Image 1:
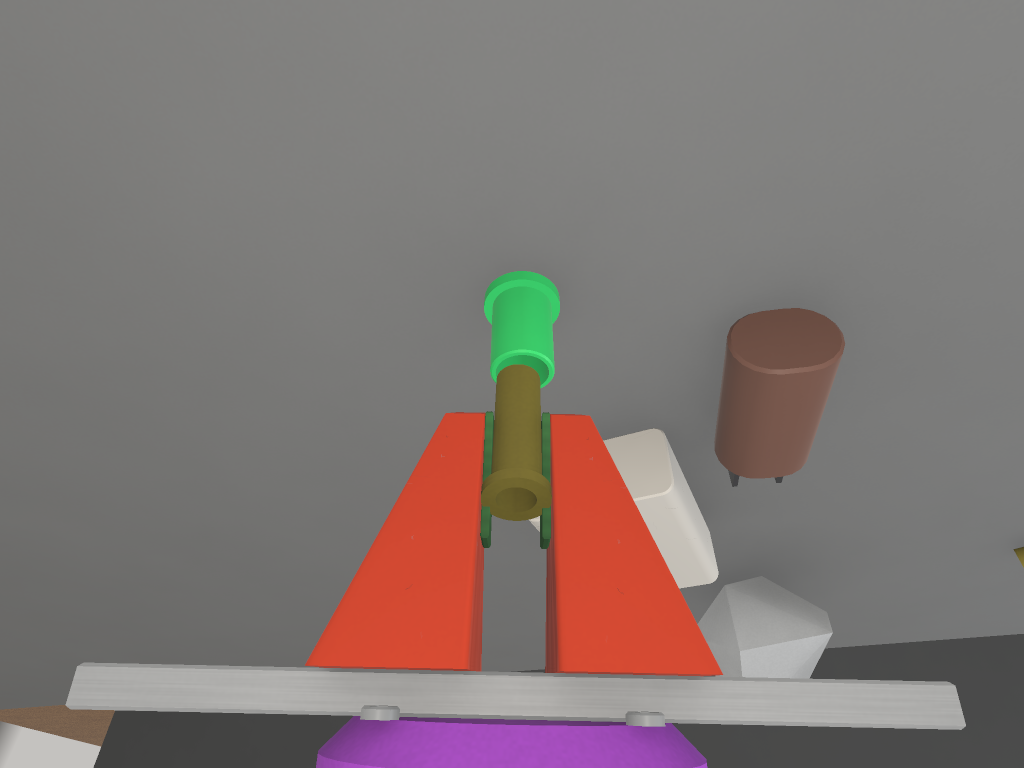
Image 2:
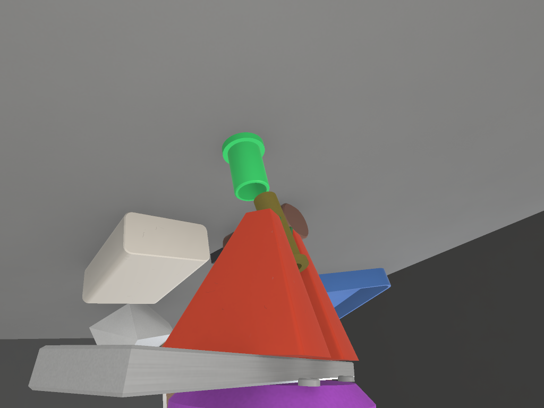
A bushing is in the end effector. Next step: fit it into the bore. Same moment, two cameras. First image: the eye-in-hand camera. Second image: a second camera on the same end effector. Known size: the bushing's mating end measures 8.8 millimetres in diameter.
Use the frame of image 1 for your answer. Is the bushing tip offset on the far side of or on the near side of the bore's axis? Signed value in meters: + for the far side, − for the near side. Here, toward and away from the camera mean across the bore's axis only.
-0.0048

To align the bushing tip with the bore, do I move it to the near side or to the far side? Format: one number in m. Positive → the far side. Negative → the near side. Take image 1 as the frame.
+0.0048

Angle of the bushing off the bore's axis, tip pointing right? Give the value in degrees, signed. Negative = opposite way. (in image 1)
+1

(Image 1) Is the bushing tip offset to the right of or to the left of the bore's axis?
left

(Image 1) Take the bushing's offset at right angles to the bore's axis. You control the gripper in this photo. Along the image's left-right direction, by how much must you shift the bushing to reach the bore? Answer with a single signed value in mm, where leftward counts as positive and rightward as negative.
-0.8 mm

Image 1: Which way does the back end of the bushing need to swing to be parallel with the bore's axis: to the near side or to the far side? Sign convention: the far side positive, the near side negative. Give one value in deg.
+7

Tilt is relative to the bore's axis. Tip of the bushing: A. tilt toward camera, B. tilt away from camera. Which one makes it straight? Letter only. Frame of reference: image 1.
A
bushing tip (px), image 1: (518, 380)
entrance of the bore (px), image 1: (522, 373)
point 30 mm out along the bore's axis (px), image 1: (523, 496)
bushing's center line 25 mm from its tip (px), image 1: (516, 478)
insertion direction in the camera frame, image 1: [0.01, -0.76, 0.65]
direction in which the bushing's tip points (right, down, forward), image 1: [0.02, -0.68, 0.73]
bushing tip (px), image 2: (265, 199)
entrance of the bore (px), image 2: (252, 191)
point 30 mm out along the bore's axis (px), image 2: (267, 263)
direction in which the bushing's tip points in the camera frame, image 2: [-0.30, -0.78, 0.55]
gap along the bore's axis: 0.0062 m
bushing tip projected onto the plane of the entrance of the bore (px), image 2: (261, 185)
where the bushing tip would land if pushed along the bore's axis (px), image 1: (518, 358)
